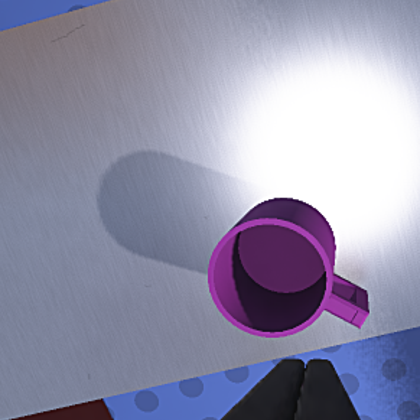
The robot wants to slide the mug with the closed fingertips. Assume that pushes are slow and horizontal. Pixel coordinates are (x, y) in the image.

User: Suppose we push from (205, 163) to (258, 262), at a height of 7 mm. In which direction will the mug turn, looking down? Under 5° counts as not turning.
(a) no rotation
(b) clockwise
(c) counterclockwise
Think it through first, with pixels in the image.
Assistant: In the image, it goes mostly down.
The center of mass is at (287, 263). Projected to the push's height, it's at (291, 253).
The push's line passes left of the center of mass.
Pushing down, left of the center of mass, turns it counterclockwise.
Answer: c
